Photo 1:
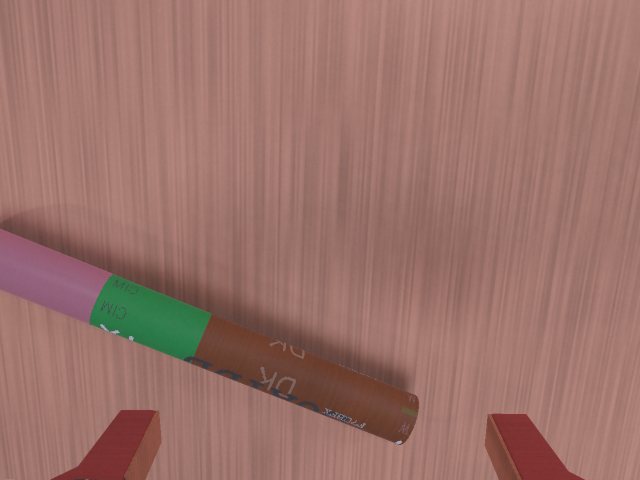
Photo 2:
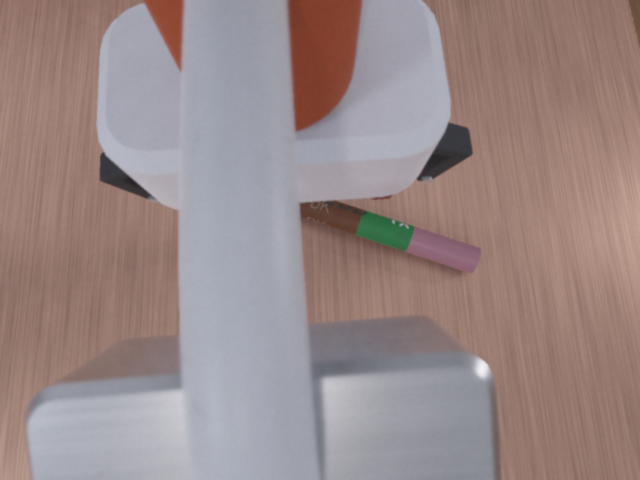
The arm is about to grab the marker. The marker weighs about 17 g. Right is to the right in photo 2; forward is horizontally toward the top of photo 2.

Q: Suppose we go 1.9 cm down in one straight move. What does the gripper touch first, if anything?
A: Nothing
